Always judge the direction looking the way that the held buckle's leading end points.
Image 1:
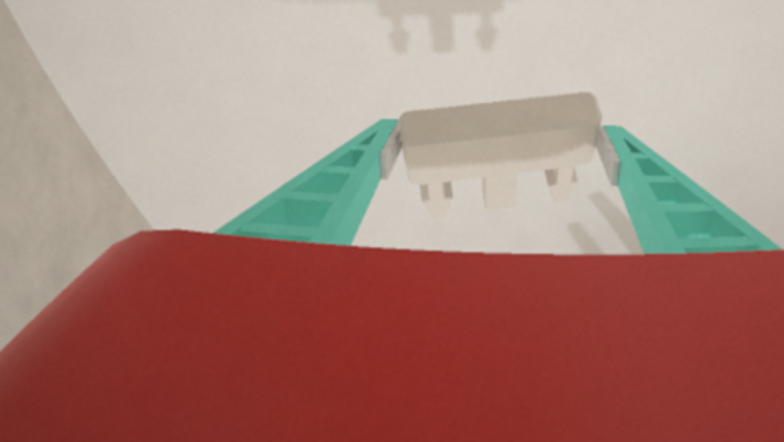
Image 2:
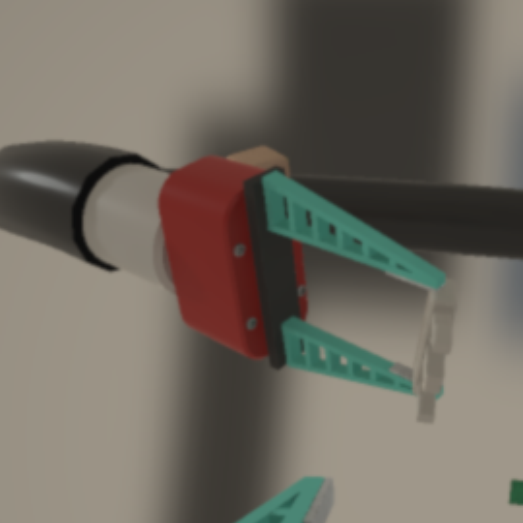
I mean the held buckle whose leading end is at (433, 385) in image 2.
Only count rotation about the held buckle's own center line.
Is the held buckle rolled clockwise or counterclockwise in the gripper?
counterclockwise

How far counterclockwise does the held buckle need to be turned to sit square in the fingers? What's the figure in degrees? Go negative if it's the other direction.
-10

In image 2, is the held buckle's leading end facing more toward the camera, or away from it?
toward
